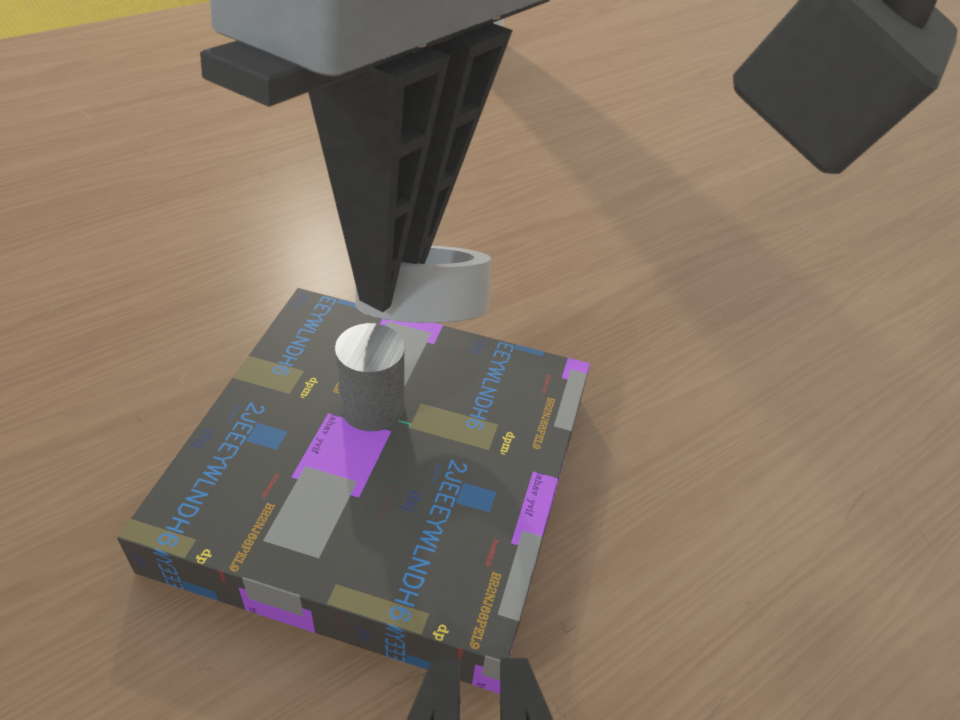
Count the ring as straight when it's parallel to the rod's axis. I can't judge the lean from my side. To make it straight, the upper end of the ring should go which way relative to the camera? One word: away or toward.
toward
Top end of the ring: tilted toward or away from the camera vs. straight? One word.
away
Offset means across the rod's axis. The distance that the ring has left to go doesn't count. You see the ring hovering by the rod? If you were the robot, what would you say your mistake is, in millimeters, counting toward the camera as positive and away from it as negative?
-7 mm
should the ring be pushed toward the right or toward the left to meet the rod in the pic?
toward the left
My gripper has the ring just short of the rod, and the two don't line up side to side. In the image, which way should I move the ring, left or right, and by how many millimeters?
Left, 18 mm
